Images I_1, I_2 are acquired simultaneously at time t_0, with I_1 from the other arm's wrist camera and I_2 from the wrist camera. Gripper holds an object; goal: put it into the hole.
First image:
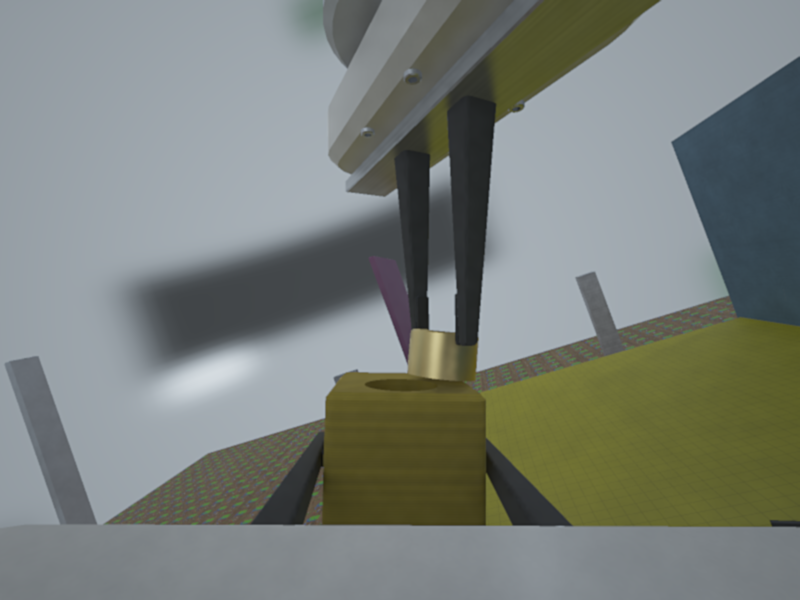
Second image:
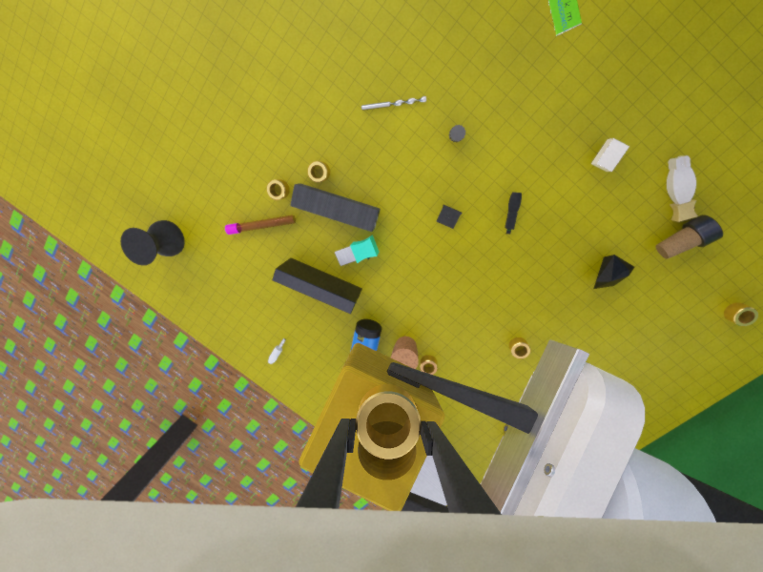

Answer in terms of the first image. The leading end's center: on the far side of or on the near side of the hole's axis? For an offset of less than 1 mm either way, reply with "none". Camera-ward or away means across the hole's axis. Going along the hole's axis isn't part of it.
far side

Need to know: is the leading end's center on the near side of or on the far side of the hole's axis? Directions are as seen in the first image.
far side

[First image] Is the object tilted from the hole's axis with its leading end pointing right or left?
left

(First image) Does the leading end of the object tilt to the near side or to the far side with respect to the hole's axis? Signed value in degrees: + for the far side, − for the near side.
-3

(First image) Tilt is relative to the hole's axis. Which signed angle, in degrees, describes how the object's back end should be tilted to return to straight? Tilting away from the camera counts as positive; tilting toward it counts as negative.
-3°
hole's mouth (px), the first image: [401, 384]
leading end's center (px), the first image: [441, 376]
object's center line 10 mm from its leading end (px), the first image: [443, 345]
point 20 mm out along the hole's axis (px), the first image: [401, 319]
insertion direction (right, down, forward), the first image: [-0.02, 1.00, -0.07]
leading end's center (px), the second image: [387, 414]
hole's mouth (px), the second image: [386, 450]
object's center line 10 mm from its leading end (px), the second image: [388, 421]
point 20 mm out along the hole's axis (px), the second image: [387, 479]
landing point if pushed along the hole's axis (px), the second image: [387, 412]
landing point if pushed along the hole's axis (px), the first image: [440, 381]

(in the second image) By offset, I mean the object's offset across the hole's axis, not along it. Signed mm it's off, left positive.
-0.7 mm

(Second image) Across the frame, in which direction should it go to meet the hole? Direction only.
left
